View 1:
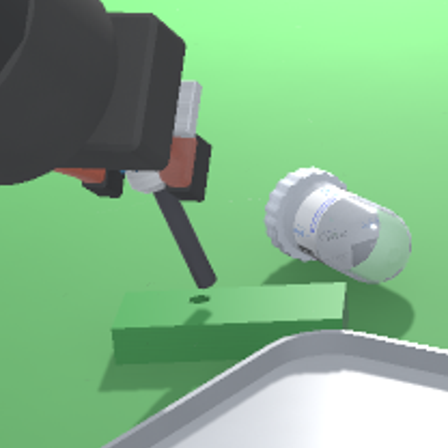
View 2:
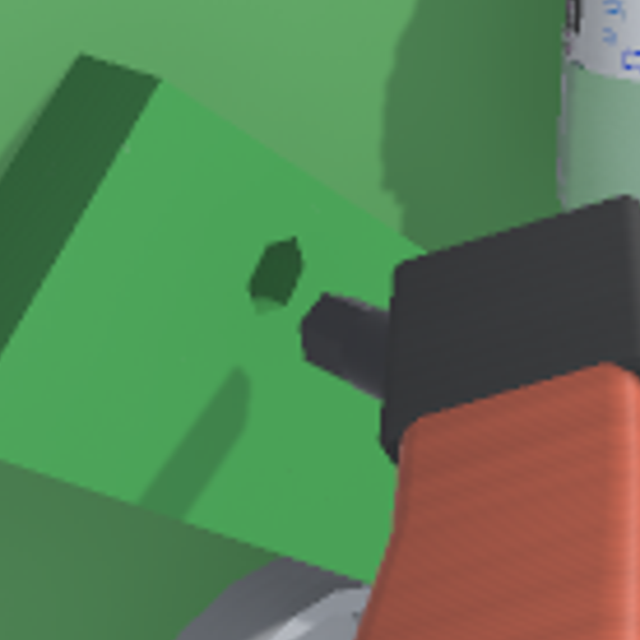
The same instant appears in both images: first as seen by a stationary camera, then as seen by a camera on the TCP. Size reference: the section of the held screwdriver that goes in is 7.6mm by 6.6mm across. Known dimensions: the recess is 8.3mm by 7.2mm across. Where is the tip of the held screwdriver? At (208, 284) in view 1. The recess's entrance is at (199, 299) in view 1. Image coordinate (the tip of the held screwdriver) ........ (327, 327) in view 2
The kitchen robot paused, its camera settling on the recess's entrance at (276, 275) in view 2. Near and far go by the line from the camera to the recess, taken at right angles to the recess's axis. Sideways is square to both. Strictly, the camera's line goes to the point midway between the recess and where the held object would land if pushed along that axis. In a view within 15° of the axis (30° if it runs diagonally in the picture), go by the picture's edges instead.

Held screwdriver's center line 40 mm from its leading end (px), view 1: (161, 185)
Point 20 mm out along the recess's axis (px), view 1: (194, 246)
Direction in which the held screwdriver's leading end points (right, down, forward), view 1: [0.40, 0.84, 0.37]
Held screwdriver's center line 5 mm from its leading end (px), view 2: (349, 337)
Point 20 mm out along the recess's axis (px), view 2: (411, 330)
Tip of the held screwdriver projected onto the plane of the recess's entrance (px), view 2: (286, 310)
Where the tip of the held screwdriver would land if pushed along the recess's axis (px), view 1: (209, 301)

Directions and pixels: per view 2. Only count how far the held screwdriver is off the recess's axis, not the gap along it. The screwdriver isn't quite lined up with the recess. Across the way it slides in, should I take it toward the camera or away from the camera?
toward

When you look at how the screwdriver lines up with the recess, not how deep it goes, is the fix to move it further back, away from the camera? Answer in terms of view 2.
No

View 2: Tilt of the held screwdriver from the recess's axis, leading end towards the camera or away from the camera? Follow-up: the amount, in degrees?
Away, 18°

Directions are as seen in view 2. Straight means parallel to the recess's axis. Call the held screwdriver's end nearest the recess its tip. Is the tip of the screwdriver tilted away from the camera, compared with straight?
Yes

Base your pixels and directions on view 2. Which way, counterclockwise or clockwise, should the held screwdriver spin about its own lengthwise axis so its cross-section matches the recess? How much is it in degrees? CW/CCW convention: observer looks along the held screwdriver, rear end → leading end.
Counterclockwise, 16°
